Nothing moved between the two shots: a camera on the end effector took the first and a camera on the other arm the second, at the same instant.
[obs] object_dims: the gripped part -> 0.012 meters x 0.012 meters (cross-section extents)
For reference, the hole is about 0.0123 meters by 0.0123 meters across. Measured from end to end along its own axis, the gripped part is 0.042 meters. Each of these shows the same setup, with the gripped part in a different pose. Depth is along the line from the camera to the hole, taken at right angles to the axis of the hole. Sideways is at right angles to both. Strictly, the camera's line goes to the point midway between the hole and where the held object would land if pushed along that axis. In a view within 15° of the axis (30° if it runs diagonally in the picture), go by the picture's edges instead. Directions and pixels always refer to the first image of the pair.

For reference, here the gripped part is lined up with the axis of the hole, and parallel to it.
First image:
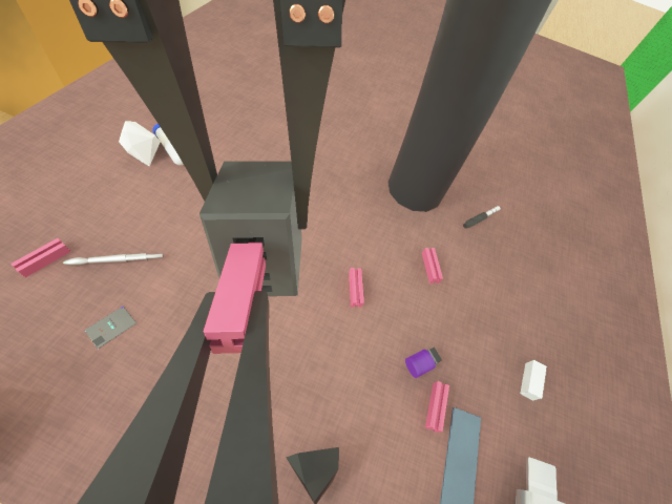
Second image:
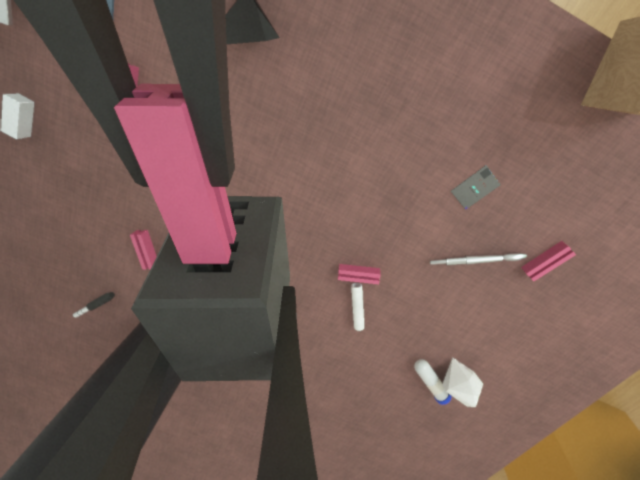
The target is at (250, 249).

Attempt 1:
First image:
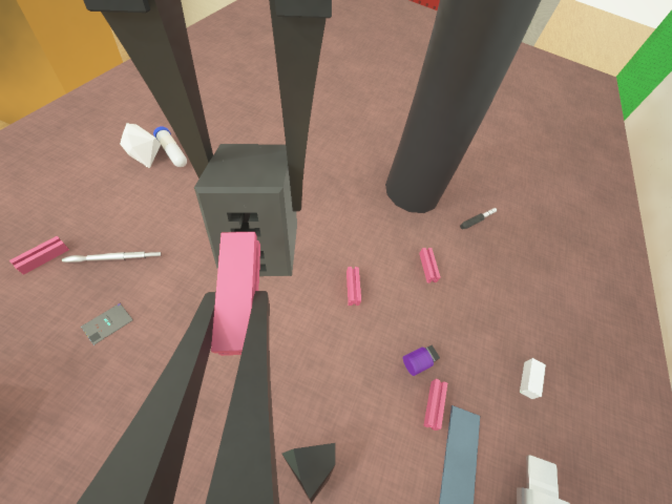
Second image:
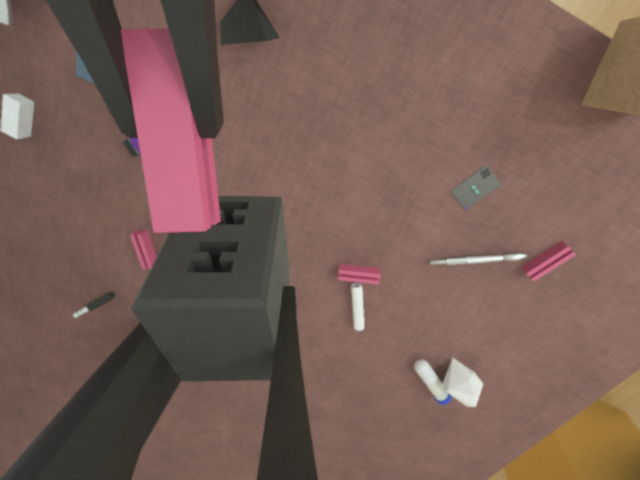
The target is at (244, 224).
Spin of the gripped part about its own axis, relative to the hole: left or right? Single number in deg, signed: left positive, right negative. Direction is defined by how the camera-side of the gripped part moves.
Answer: 0
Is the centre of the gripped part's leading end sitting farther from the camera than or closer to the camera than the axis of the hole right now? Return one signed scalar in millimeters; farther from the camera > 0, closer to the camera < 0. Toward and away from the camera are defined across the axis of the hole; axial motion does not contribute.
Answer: -3.8
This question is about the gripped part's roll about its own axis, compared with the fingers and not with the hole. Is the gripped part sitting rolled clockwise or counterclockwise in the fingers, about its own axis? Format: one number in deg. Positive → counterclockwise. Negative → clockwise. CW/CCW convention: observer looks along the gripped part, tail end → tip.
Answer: 0
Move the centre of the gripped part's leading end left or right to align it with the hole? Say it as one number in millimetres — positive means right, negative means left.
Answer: -0.6
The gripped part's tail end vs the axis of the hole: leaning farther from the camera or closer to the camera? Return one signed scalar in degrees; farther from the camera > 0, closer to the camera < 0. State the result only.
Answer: 27

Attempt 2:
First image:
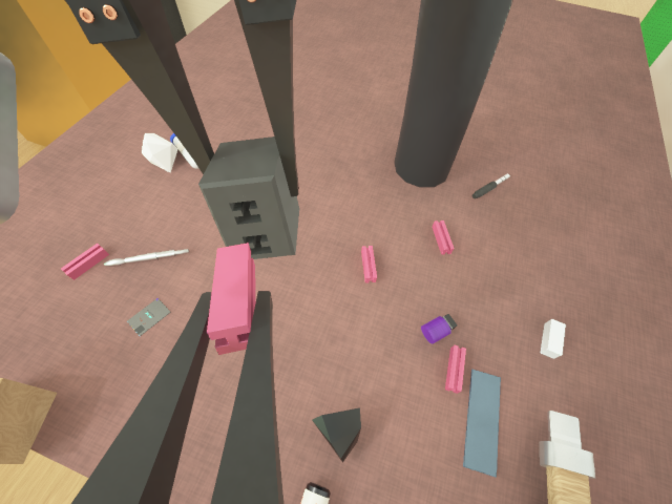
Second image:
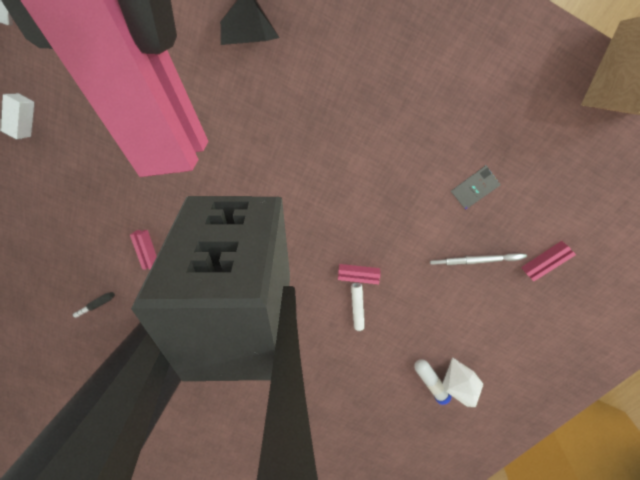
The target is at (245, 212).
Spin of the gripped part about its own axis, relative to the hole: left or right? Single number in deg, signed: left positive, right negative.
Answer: -2
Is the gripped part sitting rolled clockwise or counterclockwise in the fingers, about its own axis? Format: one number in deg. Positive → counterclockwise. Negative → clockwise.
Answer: 5
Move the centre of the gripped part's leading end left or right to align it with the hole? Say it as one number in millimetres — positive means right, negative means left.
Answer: -1.5
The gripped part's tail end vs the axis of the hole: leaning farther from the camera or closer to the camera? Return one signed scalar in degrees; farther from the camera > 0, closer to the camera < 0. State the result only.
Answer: -6

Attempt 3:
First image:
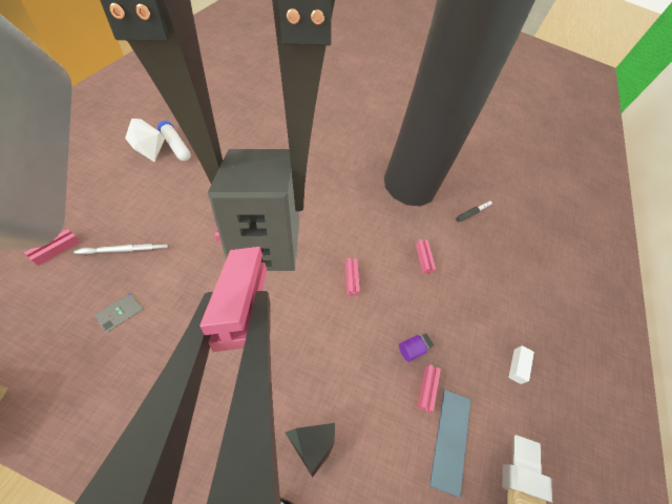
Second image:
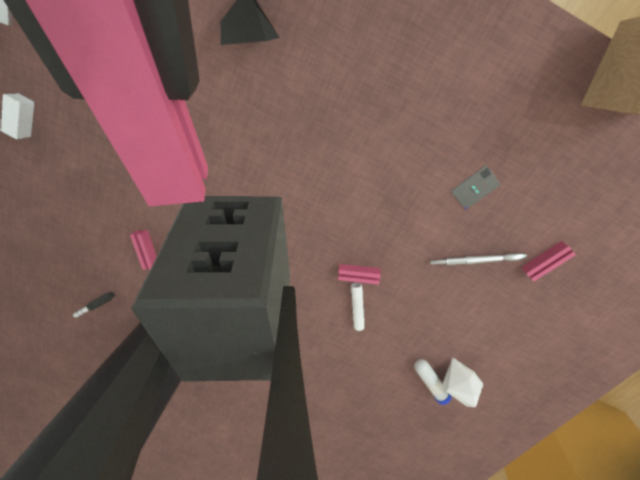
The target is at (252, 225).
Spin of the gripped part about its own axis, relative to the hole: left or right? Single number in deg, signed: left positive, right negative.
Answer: 7
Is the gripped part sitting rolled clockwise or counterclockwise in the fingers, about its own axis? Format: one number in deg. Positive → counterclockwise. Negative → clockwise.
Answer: 7
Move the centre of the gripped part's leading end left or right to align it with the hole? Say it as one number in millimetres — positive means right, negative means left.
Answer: -2.2
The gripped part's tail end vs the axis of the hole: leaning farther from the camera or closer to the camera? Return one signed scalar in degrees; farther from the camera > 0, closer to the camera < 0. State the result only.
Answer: -7

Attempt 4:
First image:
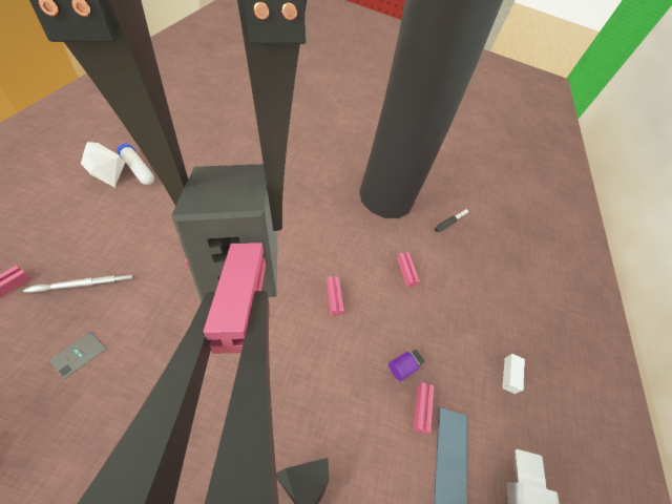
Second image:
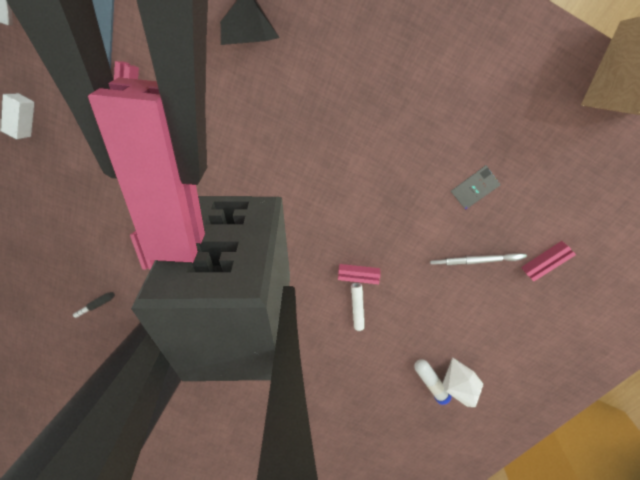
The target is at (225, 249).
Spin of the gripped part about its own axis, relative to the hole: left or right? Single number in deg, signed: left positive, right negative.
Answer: 0
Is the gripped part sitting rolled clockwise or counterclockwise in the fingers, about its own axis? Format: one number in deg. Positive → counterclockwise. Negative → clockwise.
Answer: 0
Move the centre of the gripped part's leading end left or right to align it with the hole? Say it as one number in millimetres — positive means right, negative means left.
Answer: -9.2
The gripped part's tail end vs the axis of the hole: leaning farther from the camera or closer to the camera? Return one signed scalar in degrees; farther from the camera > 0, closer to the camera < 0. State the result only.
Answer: 4

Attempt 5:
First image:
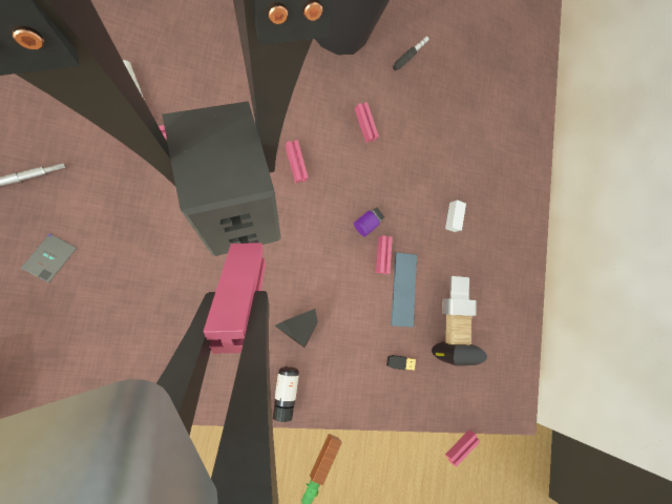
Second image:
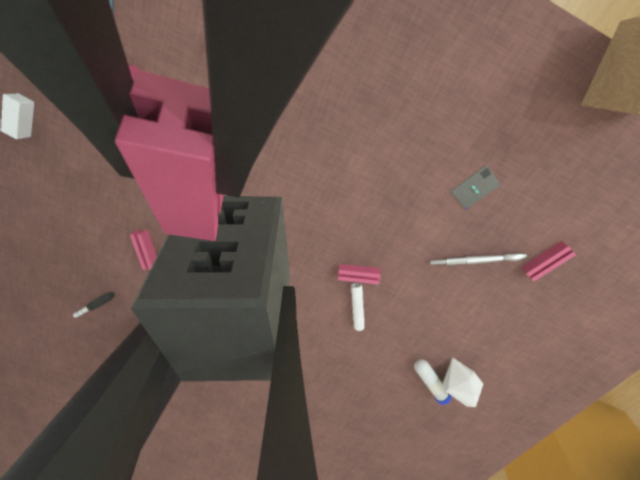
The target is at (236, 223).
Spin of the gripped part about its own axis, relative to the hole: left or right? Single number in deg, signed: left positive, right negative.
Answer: 0
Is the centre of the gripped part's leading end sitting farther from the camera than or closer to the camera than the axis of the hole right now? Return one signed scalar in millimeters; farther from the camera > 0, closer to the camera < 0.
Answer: 0.6
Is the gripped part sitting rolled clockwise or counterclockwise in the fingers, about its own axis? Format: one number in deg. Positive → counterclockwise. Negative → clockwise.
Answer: 0
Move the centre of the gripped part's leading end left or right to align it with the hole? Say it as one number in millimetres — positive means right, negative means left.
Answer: -1.7
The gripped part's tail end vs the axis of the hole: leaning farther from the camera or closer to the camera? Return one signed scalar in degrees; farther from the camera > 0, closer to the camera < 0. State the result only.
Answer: -29
